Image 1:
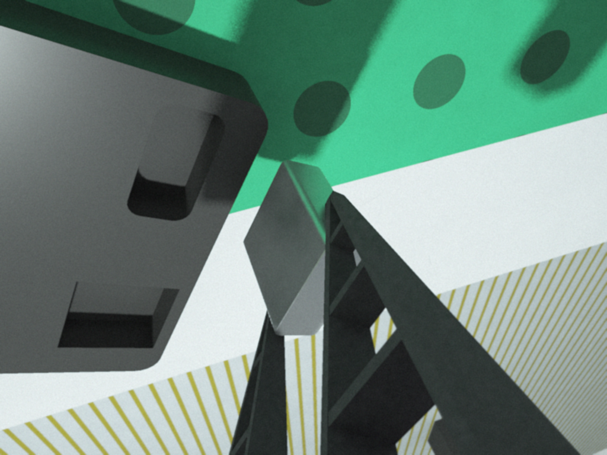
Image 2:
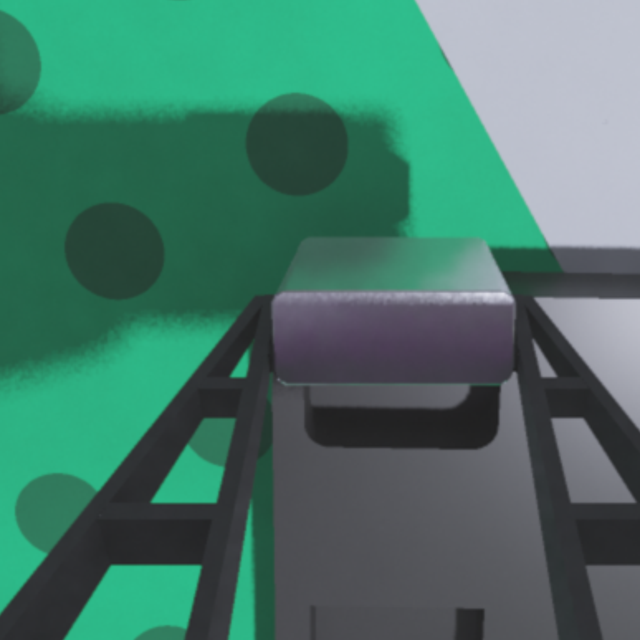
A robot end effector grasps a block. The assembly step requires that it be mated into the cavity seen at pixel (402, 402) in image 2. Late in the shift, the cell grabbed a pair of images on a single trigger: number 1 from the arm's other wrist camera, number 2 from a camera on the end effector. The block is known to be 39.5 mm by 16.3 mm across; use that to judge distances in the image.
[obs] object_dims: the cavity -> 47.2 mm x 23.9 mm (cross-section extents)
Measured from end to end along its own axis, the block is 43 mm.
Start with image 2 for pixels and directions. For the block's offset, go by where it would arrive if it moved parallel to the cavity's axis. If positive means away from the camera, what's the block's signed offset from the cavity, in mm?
-36 mm

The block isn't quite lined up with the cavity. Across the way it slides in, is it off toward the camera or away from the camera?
toward

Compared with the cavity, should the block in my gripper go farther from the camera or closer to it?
It should go farther from the camera.

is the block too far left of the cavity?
yes

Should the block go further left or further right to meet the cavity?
right

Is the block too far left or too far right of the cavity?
left
